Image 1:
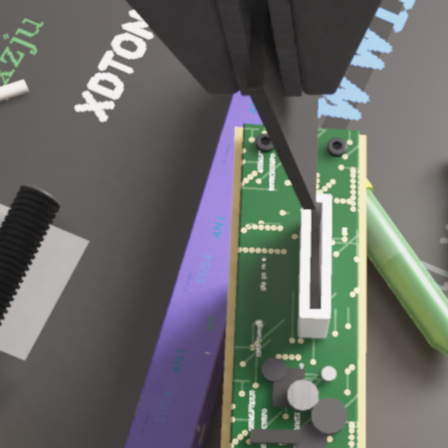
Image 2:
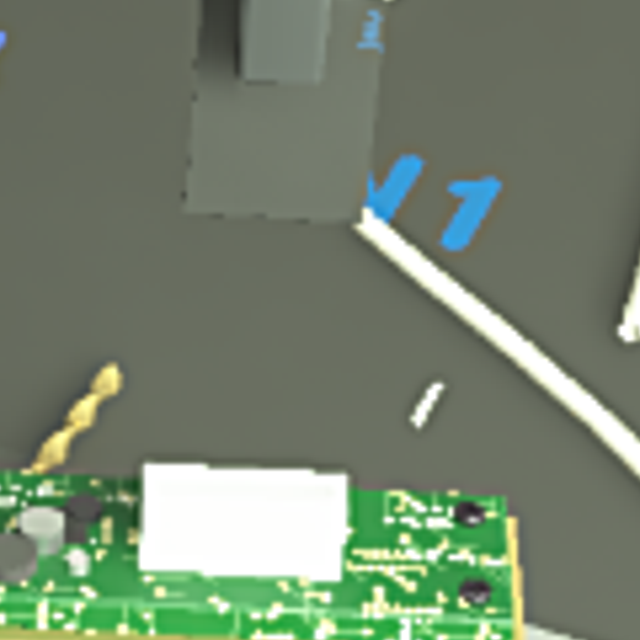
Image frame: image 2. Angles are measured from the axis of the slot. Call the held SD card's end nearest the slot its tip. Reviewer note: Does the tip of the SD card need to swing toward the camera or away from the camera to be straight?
The tip needs to swing 14° away from the camera.

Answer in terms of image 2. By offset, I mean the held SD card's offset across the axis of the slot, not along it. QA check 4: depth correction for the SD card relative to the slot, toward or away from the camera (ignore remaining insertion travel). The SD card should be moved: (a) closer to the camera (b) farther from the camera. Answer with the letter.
a

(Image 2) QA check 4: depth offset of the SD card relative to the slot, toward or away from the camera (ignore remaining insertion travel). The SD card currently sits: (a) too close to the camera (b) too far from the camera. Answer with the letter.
b

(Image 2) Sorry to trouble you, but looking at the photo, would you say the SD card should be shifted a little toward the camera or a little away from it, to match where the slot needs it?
toward
